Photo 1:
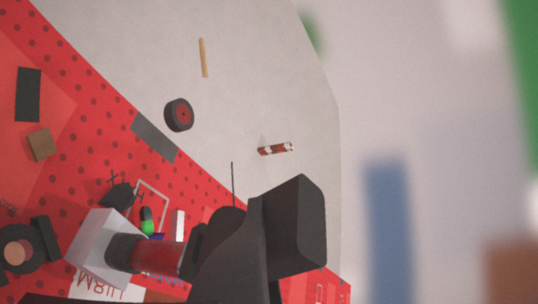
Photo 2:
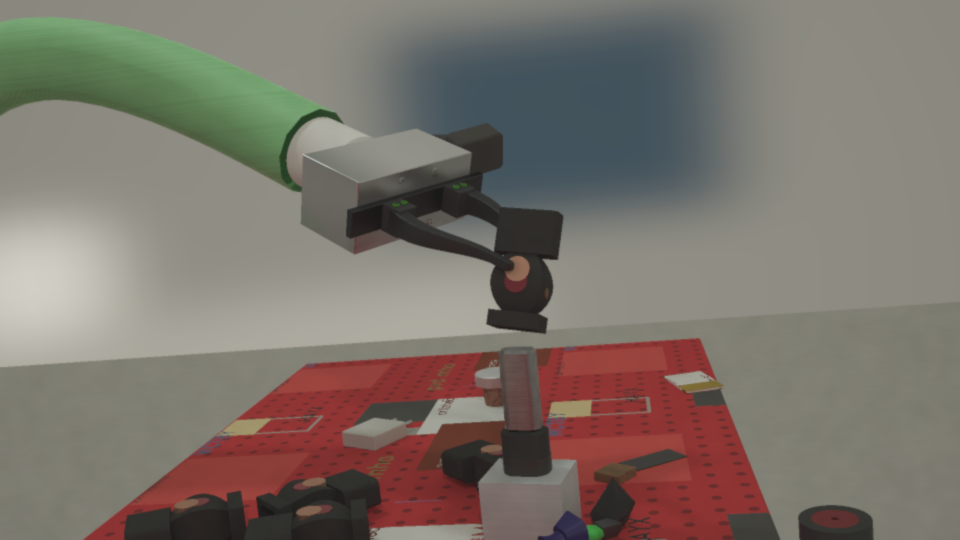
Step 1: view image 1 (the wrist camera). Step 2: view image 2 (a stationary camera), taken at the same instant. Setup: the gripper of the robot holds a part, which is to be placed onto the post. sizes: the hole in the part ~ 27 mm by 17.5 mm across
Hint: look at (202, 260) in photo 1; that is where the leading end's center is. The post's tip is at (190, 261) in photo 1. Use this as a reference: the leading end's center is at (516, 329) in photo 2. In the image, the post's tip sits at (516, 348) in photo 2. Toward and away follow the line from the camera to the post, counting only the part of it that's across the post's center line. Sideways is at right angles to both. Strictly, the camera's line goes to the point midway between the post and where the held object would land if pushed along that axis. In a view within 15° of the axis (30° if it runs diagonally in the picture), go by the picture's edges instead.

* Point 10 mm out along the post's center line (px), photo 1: (202, 262)
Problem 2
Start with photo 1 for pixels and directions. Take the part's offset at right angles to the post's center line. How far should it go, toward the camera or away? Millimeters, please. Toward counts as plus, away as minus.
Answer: -3.6 mm
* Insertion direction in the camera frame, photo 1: [-0.89, 0.16, 0.44]
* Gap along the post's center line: 12.4 mm
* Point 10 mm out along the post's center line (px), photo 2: (515, 333)
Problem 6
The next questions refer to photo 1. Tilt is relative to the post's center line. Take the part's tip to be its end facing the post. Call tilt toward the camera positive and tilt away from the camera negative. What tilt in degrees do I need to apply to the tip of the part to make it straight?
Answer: +15°
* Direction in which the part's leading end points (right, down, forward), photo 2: [-0.13, 0.98, -0.13]
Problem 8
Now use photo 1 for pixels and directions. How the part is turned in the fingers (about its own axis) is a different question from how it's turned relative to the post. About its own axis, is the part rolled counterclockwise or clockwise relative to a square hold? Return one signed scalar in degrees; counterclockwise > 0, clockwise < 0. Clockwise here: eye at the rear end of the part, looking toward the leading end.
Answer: 25
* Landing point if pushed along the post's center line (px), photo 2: (517, 347)
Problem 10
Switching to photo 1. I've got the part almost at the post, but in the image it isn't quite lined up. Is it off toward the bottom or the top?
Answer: top
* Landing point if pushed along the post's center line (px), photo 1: (187, 258)
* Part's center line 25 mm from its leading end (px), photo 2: (521, 292)
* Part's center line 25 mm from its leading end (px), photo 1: (228, 250)
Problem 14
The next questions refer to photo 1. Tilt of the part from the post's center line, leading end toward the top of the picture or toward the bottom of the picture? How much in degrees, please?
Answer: 14 degrees down
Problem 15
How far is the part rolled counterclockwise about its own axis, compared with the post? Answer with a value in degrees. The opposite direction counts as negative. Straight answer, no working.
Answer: 0
